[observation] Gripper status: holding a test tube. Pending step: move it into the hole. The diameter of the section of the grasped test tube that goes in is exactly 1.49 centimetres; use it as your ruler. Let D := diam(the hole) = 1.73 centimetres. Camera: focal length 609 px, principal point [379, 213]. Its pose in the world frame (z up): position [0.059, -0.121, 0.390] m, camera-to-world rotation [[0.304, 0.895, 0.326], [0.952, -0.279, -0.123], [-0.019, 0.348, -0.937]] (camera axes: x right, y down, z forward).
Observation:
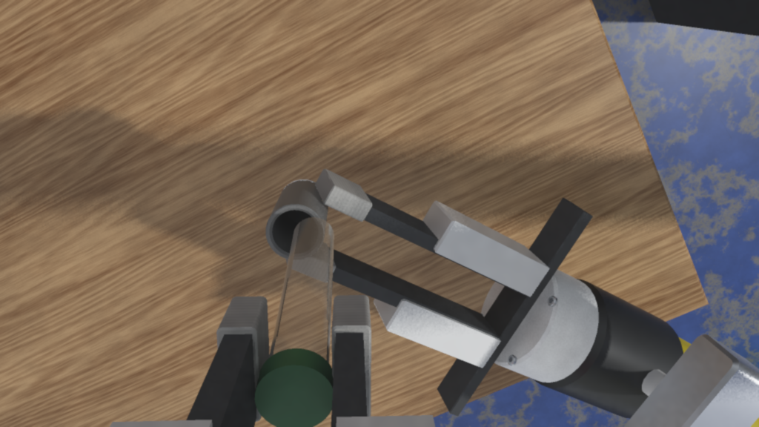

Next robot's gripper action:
Swing the test tube's rear end 2° left and 6° toward the camera, pivoting on its tip. Move the test tube 7.0 mm left and 1.9 mm away from the camera. Then guide it straight in.
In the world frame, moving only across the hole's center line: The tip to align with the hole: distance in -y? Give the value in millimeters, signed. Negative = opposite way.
6.9
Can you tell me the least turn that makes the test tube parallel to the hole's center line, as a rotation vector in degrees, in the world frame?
[-1, -6, 0]
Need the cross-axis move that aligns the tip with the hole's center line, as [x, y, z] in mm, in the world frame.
[-2.2, -6.9, 0.5]
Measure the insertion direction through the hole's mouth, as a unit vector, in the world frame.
[0.07, -0.09, -0.99]
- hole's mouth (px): [295, 232]
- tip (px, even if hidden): [314, 235]
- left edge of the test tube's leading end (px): [296, 230]
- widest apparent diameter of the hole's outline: 46 px
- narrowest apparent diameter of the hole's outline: 44 px
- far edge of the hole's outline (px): [289, 254]
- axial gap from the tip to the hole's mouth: 3.2 mm
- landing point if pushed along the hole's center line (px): [314, 232]
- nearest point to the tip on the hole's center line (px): [294, 235]
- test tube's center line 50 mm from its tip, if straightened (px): [304, 285]
